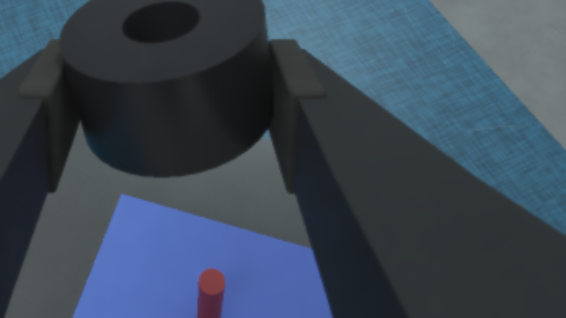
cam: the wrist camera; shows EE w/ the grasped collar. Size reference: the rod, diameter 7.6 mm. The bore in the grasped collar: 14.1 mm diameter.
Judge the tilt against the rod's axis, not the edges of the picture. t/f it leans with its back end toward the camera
false

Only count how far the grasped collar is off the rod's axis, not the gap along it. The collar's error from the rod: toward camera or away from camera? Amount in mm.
Toward camera, 0.7 mm.

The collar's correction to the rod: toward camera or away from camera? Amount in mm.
Away from camera, 0.7 mm.

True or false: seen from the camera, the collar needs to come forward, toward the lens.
False

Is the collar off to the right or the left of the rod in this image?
The left

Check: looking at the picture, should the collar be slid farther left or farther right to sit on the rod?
Farther right

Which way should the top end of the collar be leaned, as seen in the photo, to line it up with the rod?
Right
